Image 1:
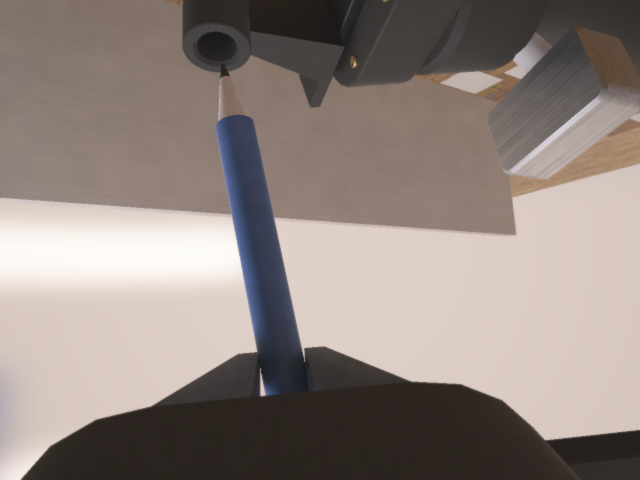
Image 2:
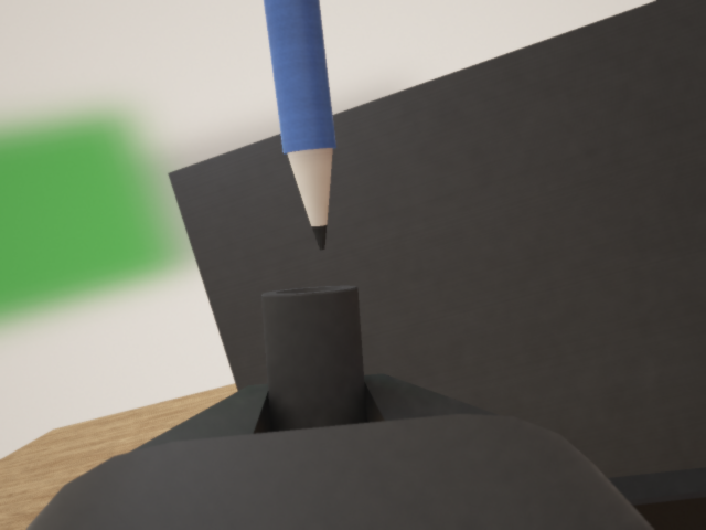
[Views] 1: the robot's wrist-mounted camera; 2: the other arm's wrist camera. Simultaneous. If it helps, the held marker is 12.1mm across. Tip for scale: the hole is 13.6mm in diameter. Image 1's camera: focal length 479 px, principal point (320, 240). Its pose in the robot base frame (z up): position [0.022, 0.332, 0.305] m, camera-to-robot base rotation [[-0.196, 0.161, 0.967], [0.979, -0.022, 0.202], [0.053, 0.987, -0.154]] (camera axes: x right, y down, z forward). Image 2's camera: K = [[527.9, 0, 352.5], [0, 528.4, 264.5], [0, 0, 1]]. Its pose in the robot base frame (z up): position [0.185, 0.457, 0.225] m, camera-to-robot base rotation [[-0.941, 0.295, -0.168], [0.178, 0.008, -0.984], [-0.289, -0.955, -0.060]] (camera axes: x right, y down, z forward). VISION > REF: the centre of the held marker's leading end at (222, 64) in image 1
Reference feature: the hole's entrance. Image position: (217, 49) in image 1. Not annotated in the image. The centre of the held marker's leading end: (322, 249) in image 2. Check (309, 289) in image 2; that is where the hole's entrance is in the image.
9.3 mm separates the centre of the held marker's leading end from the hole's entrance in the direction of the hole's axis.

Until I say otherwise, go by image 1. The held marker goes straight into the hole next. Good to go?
Not yet. Swing the held marker's back end 8 degrees left and 4 degrees closer to the camera, pivoting on its leading end. Move the held marker 1.7 mm left and 3.4 mm farther from the camera. Then push it straight in.
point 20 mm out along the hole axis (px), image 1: (218, 98)
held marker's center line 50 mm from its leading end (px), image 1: (250, 205)
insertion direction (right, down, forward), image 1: [-0.10, -0.92, 0.37]
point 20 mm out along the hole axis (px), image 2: (303, 205)
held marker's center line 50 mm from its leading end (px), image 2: (294, 24)
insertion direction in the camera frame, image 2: [0.07, 1.00, 0.02]
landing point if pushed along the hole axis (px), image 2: (325, 289)
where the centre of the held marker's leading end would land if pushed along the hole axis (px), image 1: (222, 42)
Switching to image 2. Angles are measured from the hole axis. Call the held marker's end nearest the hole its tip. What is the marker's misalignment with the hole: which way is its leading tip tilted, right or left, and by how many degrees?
Right, 3 degrees
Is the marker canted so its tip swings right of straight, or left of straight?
Right
